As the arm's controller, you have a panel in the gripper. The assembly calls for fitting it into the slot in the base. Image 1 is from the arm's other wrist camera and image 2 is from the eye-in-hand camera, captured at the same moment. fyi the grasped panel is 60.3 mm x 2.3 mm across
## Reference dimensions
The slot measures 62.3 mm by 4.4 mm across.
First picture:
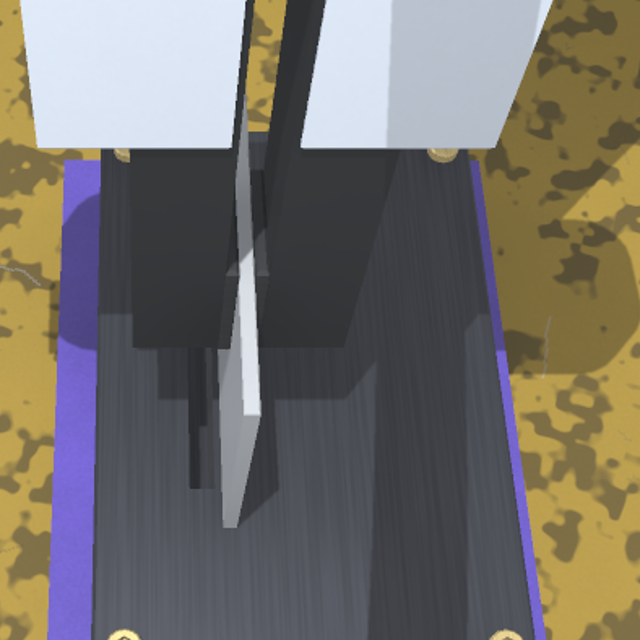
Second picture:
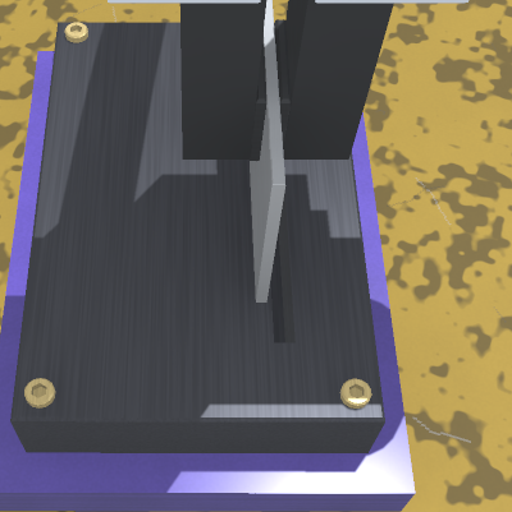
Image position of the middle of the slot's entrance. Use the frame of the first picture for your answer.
[199, 335]
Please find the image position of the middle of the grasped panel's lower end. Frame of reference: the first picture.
[224, 375]
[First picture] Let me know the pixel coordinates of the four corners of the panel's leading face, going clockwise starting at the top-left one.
[214, 239], [226, 239], [236, 526], [223, 526]
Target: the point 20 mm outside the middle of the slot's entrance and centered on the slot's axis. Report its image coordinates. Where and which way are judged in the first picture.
[205, 261]
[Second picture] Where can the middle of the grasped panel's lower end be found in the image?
[255, 190]
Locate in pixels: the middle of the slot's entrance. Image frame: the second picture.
[277, 220]
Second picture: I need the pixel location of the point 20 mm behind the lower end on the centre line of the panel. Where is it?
[263, 124]
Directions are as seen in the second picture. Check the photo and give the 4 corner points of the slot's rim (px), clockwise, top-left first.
[261, 117], [279, 117], [295, 342], [274, 342]
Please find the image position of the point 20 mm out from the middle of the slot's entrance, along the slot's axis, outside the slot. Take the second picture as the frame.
[287, 157]
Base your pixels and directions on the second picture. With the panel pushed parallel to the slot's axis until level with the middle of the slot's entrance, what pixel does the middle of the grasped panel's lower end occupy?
[255, 191]
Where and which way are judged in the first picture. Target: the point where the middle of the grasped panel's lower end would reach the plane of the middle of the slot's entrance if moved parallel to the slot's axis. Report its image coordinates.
[224, 375]
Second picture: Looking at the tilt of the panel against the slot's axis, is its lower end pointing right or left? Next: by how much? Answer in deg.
0 deg
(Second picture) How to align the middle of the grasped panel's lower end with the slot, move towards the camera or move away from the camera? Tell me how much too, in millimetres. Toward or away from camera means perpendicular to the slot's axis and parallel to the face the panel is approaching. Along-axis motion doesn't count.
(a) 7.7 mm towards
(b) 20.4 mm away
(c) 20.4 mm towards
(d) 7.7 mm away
a
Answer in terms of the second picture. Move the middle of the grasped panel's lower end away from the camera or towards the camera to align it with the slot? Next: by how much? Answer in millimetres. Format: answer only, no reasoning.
7.7 mm towards
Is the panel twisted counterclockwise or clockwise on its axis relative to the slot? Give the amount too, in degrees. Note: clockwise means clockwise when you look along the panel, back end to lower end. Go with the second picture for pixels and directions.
0 deg
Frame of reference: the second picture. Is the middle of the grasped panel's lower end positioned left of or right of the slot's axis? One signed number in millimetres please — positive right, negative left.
-5.7
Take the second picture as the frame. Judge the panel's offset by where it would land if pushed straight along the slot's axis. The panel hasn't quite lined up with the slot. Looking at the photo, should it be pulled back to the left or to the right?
It should be pulled back to the right.
